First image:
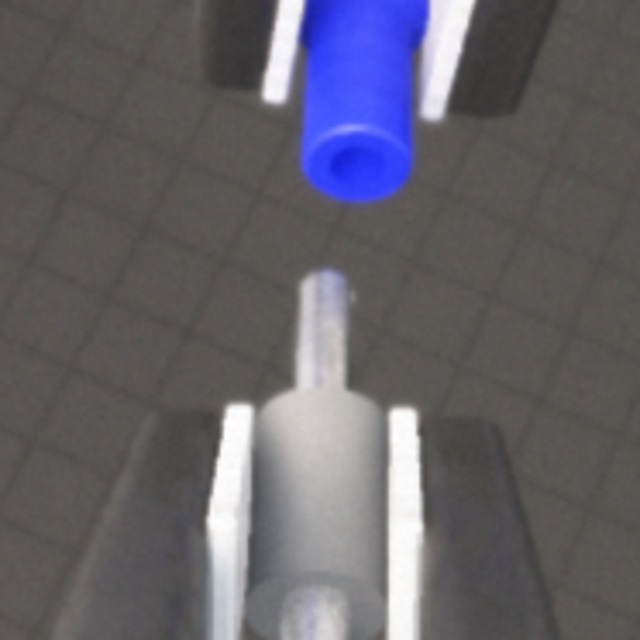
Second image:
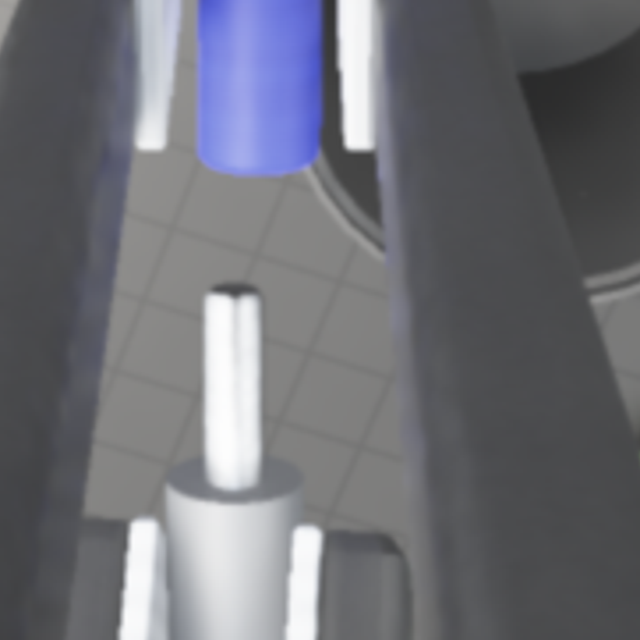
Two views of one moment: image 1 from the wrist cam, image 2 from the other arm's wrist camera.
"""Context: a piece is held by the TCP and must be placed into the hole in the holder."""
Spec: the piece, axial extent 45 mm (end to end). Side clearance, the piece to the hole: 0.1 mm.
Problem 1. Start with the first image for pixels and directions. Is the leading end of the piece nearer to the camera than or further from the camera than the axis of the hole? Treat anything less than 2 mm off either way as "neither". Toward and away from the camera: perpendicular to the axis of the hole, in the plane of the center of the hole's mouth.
Further
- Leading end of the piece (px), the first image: [326, 286]
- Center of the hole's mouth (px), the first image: [357, 166]
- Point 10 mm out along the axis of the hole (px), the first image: [355, 260]
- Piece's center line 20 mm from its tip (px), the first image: [320, 493]
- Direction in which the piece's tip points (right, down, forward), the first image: [0.03, -0.79, 0.61]
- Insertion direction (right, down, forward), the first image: [0.03, -0.79, 0.61]
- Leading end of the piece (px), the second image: [234, 290]
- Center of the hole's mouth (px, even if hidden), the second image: [259, 158]
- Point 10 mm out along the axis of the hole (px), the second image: [259, 295]
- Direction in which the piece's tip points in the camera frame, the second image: [0.00, -0.99, -0.16]
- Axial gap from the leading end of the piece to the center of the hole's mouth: 10 mm
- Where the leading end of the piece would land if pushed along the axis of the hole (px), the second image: [234, 148]
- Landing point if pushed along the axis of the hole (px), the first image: [329, 187]
